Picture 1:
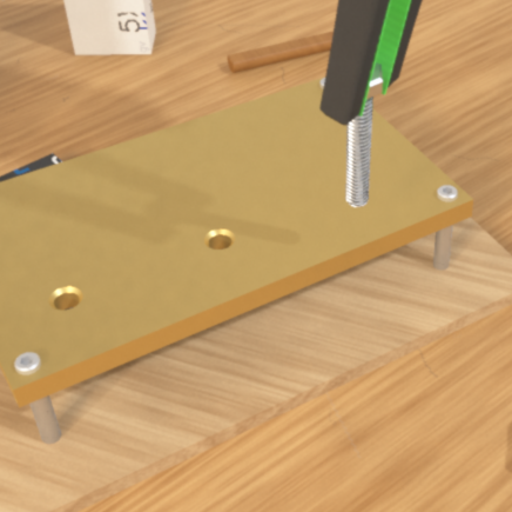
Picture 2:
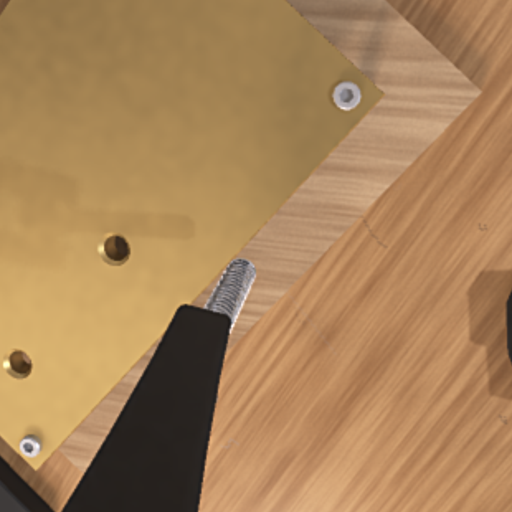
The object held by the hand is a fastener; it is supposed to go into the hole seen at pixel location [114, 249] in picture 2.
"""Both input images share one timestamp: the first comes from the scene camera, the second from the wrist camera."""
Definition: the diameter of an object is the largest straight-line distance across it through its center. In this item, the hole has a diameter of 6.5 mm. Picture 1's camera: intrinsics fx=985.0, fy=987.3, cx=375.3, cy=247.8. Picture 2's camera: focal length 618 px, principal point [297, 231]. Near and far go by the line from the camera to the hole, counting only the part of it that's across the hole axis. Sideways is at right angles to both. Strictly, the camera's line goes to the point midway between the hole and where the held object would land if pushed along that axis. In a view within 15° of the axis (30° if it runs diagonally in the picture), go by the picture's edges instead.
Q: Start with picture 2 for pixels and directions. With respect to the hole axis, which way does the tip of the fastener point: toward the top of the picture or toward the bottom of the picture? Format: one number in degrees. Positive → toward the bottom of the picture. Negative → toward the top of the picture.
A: -10
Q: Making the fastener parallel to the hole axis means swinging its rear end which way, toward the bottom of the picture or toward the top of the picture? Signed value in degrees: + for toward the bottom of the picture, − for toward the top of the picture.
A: -10
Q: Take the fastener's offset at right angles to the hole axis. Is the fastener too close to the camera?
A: Yes.
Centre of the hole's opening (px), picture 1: [219, 239]
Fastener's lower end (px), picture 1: [357, 199]
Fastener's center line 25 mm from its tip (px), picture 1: [359, 130]
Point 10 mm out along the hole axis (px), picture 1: [216, 211]
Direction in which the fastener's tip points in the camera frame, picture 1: [-0.03, 0.61, 0.79]
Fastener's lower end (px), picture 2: [242, 270]
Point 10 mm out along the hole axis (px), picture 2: [93, 258]
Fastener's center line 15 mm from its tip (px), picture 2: [223, 305]
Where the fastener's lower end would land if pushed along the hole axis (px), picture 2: [267, 247]
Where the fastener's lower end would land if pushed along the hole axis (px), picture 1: [356, 260]
